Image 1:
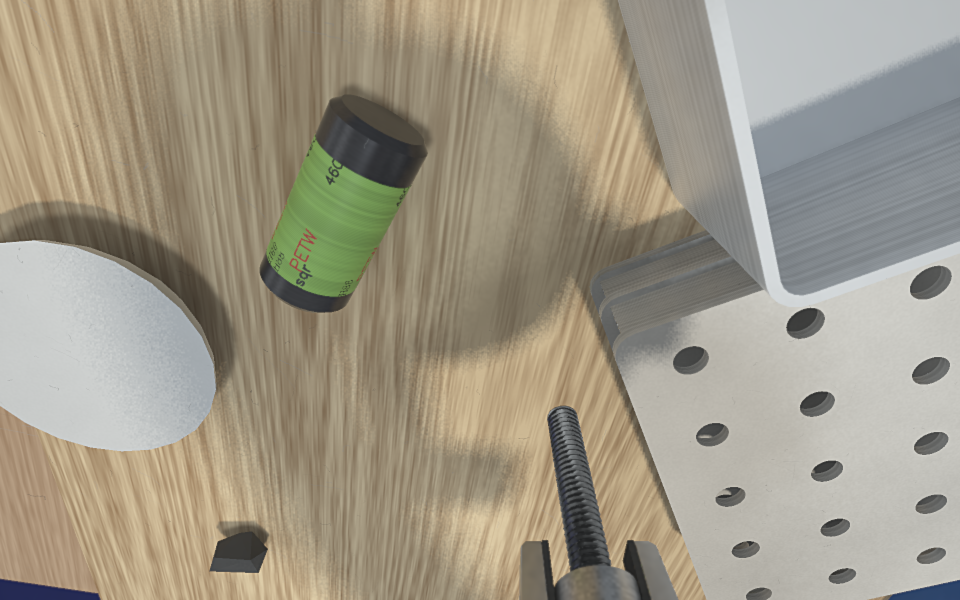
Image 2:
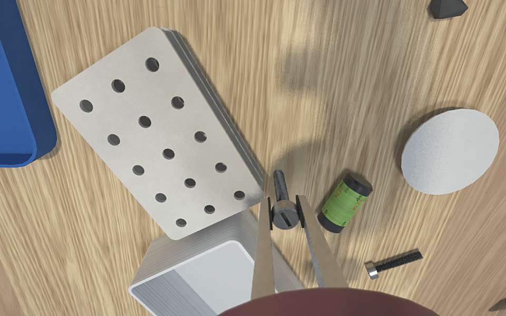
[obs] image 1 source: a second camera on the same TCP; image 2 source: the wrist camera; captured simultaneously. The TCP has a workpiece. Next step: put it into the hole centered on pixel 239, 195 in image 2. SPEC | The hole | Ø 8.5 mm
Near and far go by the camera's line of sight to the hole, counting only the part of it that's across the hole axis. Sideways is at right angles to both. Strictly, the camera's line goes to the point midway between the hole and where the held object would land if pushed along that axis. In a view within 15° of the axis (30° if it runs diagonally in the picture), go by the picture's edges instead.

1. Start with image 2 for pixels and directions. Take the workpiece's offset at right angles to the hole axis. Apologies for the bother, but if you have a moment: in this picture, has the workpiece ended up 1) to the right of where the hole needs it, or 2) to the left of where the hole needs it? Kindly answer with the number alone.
1
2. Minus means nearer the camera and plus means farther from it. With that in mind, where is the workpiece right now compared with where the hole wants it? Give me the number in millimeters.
-18.4 mm
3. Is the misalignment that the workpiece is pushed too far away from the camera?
No
